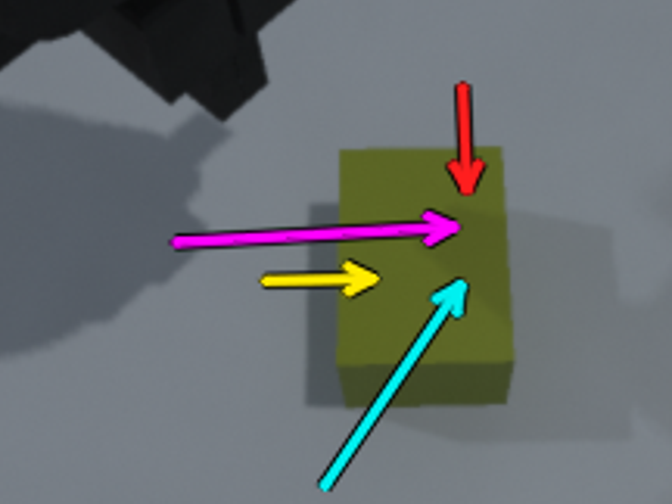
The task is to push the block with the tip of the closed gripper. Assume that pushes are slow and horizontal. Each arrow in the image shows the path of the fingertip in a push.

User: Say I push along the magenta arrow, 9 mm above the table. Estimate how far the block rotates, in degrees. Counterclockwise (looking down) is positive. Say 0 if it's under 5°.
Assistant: -46
